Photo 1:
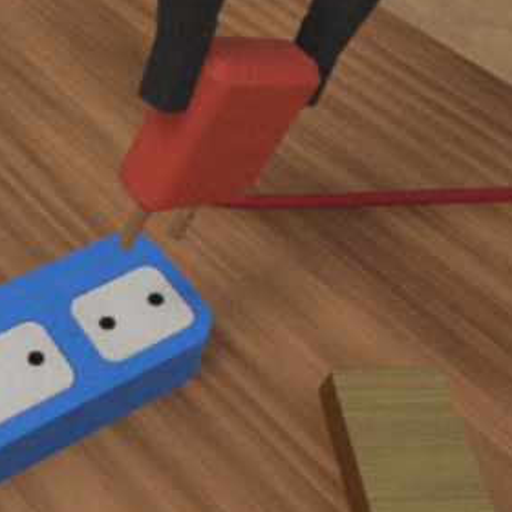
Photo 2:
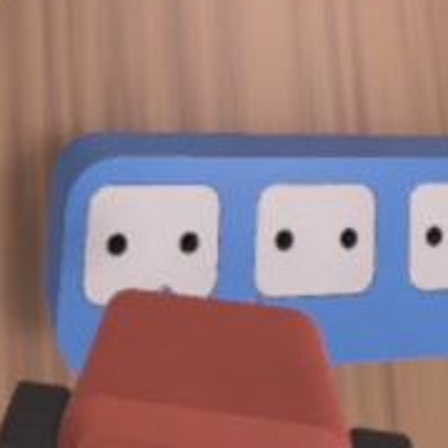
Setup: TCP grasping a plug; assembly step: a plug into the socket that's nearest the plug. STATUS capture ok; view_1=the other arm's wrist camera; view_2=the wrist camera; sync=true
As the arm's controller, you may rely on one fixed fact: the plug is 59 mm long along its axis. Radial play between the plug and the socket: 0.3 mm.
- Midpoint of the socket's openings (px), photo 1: [131, 311]
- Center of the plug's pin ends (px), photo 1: [149, 241]
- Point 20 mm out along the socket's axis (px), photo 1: [137, 273]
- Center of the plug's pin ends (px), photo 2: [211, 301]
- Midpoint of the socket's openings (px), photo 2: [153, 243]
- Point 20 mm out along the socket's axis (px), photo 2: [177, 278]
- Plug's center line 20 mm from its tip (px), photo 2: [209, 349]
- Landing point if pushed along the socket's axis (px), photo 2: [157, 228]
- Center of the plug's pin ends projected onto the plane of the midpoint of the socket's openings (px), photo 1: [135, 319]
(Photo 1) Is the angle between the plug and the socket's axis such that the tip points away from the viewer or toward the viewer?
Toward
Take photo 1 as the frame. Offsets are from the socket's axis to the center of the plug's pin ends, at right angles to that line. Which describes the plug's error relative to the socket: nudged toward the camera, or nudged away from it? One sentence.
It's nudged toward the camera.
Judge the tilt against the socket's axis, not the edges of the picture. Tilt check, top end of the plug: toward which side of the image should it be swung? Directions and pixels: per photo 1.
Left
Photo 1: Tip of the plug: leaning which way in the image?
Left
